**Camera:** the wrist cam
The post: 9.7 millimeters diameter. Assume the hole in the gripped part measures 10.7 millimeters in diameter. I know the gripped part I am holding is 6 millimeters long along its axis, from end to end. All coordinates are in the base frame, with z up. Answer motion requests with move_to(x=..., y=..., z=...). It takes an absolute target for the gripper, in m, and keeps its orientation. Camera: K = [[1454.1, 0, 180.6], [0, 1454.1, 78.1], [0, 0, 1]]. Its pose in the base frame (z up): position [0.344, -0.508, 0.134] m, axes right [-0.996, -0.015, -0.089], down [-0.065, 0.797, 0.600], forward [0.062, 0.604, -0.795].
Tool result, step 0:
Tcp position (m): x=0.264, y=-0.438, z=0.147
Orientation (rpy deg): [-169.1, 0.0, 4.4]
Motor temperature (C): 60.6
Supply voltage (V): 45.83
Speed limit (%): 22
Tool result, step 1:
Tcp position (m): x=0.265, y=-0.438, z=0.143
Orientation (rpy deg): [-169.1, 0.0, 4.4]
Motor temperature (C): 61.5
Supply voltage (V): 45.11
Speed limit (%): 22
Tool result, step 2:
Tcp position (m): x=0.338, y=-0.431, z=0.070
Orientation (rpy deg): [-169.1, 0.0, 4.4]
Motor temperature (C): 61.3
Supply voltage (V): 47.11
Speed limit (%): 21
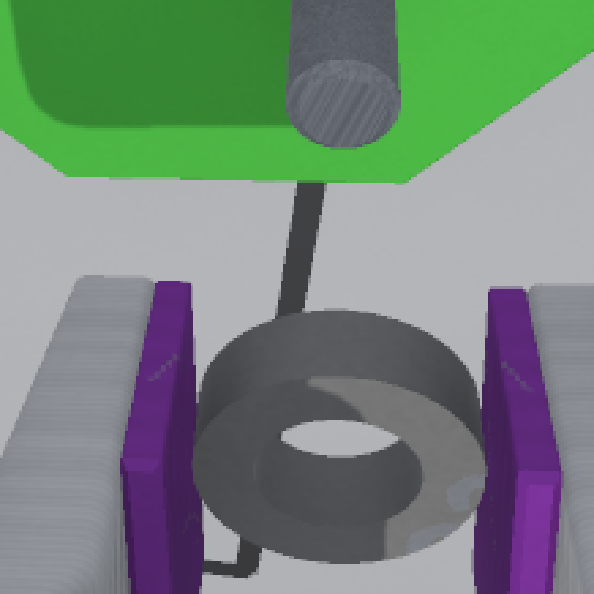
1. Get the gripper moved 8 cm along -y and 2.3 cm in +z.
move_to(x=0.338, y=-0.511, z=0.093)

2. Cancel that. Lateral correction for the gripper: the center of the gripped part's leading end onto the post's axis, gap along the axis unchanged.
move_to(x=0.338, y=-0.431, z=0.070)

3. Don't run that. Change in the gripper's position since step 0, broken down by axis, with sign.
x=0.074, y=0.007, z=-0.077
